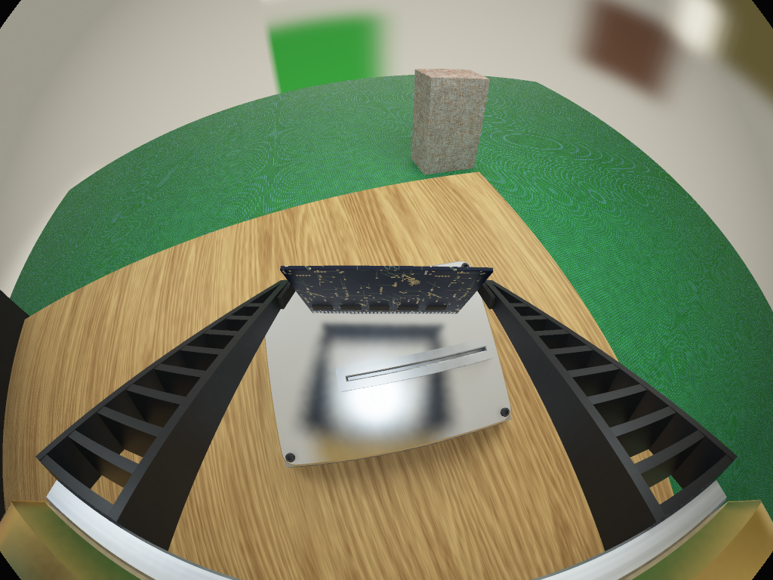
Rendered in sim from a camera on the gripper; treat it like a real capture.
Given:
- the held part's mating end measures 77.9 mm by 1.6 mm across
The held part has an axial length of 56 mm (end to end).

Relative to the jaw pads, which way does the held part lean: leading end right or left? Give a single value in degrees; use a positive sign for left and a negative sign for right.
1
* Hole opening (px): (419, 364)
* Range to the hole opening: 15.7 cm
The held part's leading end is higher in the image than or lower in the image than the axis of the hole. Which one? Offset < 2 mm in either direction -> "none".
Higher
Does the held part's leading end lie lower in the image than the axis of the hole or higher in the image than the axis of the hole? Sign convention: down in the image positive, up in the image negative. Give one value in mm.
-27
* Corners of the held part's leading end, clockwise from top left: (315, 310), (453, 311), (453, 313), (315, 313)
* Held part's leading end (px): (385, 312)
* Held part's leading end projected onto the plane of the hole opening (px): (384, 316)
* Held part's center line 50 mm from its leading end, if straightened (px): (389, 274)
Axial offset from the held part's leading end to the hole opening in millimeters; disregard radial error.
Hard to tell when looking along the axis: roughly 3 to 20 mm. A look from the side would help.
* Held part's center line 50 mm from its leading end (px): (387, 274)
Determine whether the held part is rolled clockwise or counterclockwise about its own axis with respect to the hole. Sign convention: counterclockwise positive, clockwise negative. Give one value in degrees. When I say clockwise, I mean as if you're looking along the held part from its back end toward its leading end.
-11
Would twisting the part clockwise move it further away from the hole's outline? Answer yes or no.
Yes
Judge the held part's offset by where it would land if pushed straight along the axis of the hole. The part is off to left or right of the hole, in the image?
Left
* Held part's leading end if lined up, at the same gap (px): (421, 363)
